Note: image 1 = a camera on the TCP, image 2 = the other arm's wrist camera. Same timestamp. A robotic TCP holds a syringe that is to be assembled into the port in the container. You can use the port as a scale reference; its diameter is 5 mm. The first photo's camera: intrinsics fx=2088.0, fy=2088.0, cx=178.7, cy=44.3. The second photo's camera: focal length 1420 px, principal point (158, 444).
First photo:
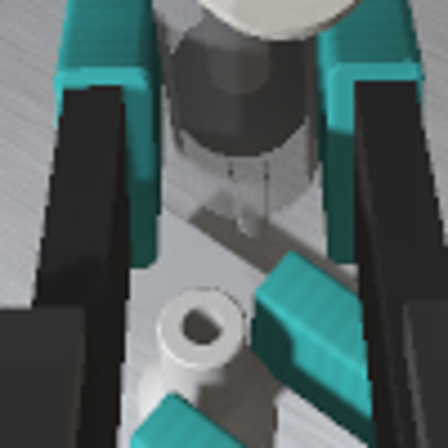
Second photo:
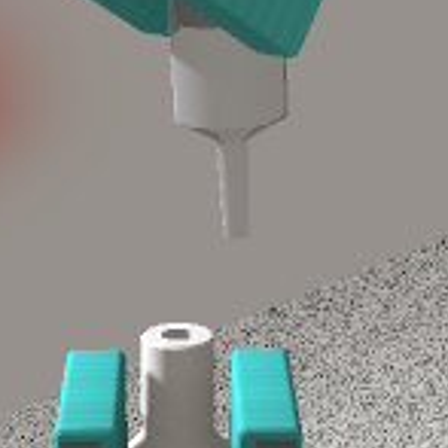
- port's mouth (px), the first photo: (202, 325)
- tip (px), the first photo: (254, 223)
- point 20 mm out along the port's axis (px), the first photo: (197, 245)
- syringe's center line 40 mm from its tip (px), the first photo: (237, 41)
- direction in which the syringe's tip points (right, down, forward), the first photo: [0.07, 0.51, 0.86]
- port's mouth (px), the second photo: (178, 334)
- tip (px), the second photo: (236, 235)
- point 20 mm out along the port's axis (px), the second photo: (178, 198)
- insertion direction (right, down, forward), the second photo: [0.01, 0.91, 0.41]
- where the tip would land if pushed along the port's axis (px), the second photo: (234, 337)
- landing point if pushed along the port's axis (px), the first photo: (254, 284)
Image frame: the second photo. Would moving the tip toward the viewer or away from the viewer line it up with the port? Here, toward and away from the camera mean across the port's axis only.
away
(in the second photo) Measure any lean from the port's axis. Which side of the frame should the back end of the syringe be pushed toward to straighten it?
Right
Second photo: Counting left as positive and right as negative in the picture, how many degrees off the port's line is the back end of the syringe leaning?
3.3°
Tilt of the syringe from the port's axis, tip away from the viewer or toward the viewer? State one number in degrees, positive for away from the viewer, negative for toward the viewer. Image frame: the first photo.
2.5
